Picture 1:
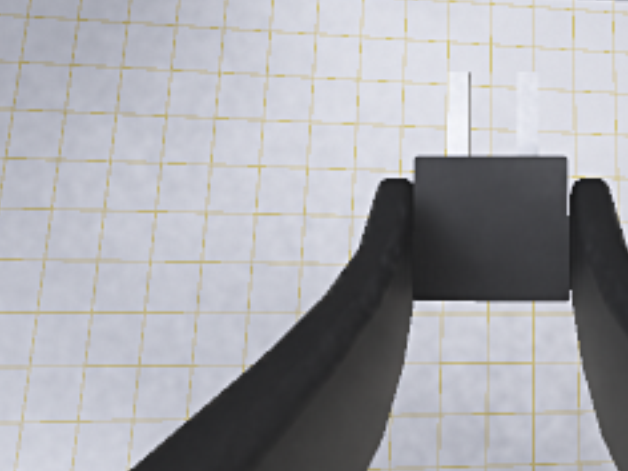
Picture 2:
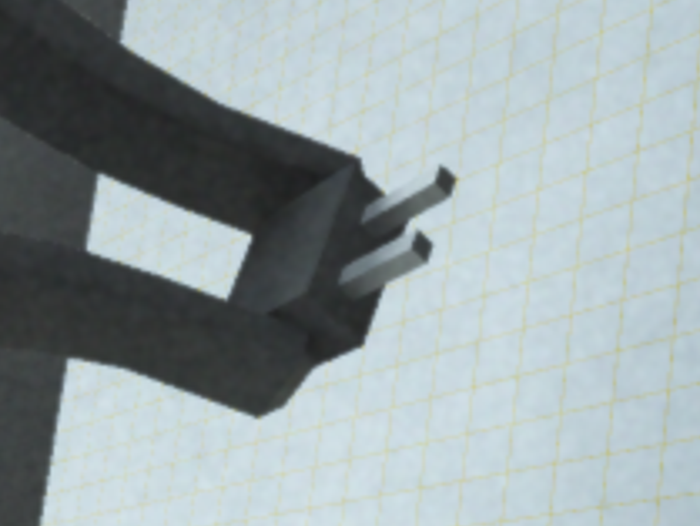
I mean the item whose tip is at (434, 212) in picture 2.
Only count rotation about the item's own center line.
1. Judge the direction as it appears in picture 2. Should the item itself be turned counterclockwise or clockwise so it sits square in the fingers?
Counterclockwise

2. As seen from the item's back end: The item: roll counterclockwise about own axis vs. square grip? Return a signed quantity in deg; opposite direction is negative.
+4.3

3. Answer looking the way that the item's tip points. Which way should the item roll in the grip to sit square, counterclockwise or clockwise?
Clockwise
